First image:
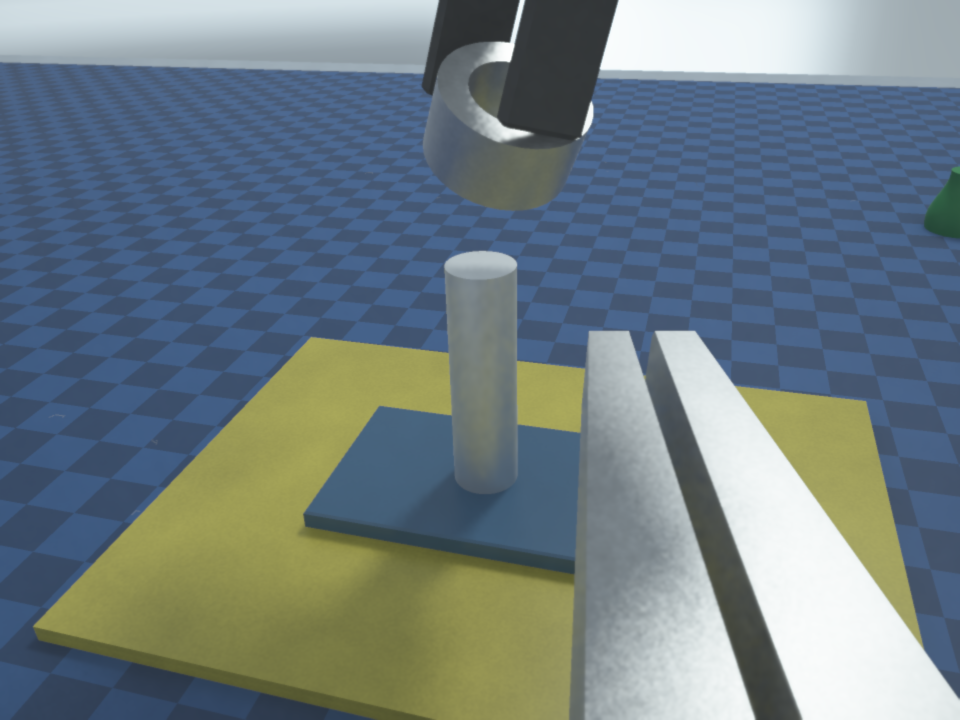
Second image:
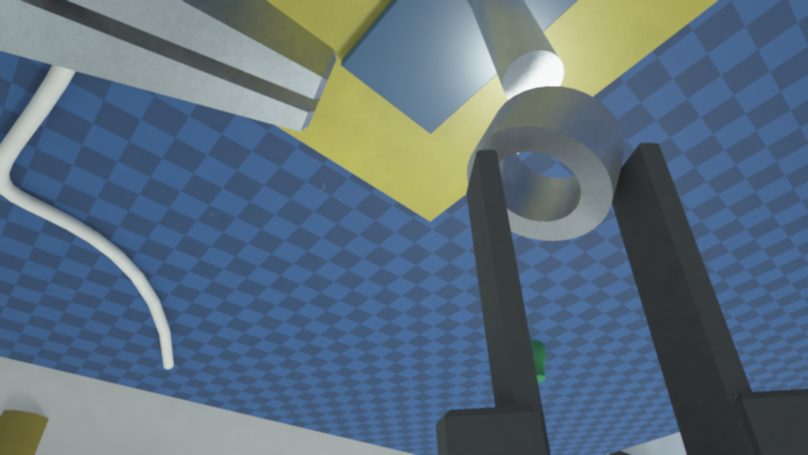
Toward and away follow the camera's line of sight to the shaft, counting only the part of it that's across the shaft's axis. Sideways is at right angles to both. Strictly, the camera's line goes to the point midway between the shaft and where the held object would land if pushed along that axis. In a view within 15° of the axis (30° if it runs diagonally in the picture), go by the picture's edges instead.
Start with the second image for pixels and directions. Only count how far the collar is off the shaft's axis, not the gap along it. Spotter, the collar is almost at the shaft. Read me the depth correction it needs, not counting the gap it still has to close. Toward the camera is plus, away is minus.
+3 mm
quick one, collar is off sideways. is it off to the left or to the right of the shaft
to the left
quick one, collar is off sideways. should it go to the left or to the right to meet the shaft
to the right
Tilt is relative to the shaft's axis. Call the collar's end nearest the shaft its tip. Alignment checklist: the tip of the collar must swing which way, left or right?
left
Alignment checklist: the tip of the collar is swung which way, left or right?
right
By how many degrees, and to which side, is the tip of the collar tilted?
25° to the right
